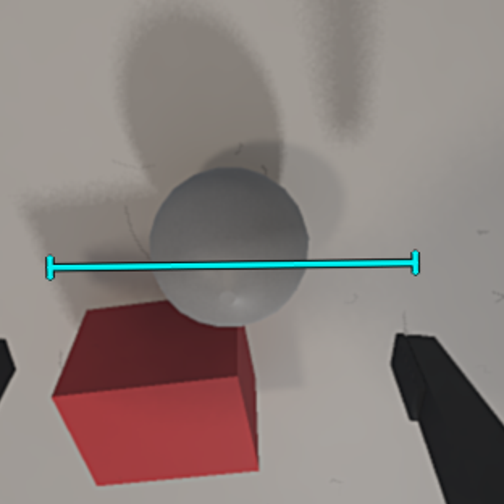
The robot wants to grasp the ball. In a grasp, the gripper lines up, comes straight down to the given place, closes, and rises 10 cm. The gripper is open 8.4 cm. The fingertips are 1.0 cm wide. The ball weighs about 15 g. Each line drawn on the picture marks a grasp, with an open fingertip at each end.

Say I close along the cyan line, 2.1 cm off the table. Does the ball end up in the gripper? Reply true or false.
true
